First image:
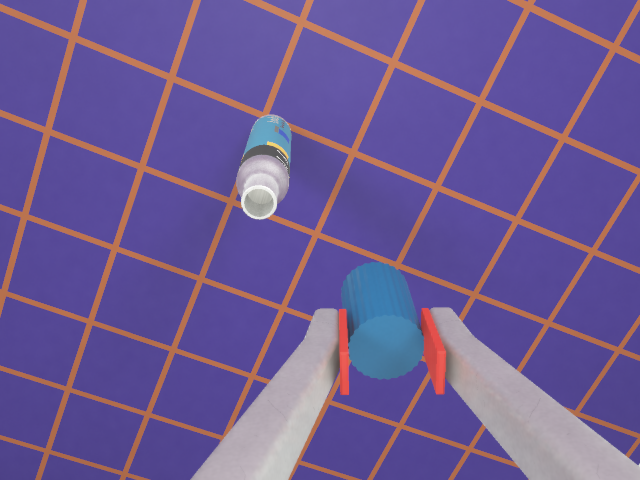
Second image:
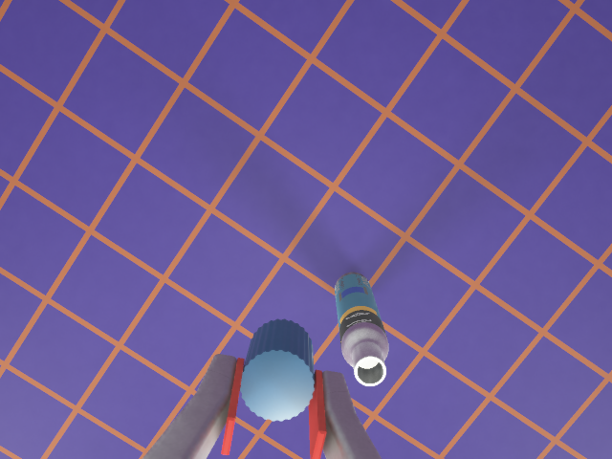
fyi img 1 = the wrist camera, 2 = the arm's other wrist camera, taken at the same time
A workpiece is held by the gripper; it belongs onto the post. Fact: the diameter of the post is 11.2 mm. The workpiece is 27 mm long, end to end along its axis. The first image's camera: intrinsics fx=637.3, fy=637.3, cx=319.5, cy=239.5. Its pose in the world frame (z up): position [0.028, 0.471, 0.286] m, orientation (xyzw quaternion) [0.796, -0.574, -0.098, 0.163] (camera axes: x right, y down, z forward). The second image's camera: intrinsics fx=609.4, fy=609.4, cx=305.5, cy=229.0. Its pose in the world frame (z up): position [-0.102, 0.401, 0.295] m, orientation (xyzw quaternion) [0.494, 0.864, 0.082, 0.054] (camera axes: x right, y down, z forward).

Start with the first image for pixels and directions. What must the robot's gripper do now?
Swing the workpiece's back end 3 degrees toward the camera, pivoting on its leading end. Shift the workpiece 32.0 mm left and 16.5 mm toward the camera. Then slide it straight on.
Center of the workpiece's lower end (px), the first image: [374, 291]
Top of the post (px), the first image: [259, 202]
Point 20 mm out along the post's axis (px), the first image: [254, 225]
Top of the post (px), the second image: [370, 371]
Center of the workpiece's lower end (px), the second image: [281, 349]
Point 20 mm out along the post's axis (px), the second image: [376, 398]
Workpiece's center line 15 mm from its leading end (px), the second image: [279, 368]
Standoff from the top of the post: 32.4 mm
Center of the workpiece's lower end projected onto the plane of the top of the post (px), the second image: [286, 312]
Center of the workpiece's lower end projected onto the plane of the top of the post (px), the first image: [363, 246]
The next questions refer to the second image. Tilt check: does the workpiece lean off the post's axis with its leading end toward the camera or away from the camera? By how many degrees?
3 degrees away
